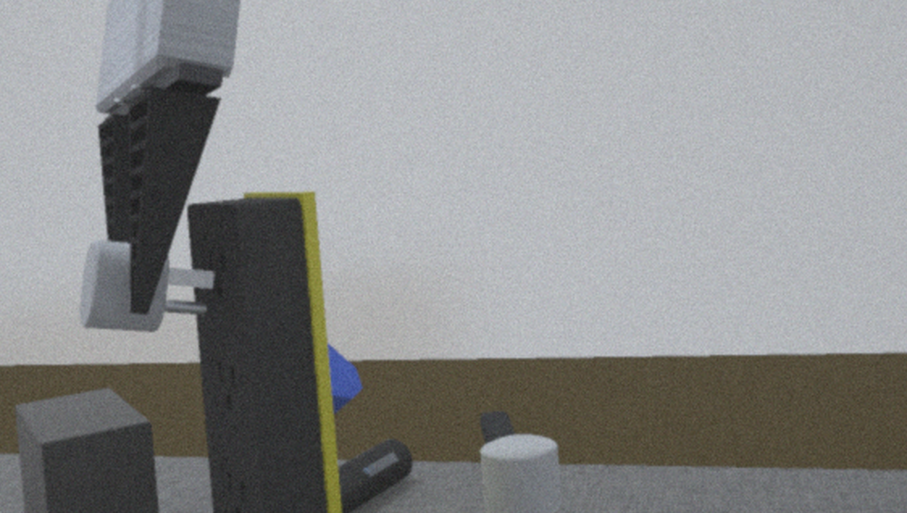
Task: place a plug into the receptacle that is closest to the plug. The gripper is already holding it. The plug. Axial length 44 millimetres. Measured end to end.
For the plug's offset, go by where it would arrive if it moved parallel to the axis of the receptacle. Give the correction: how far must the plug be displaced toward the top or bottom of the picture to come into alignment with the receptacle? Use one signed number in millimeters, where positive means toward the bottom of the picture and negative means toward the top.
-6.7 mm

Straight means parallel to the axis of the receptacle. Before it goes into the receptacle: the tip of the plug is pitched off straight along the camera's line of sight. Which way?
Toward the lens

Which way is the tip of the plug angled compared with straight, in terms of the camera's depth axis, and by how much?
Toward the camera, 4.3°

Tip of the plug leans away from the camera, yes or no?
No

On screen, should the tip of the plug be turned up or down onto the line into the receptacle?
up
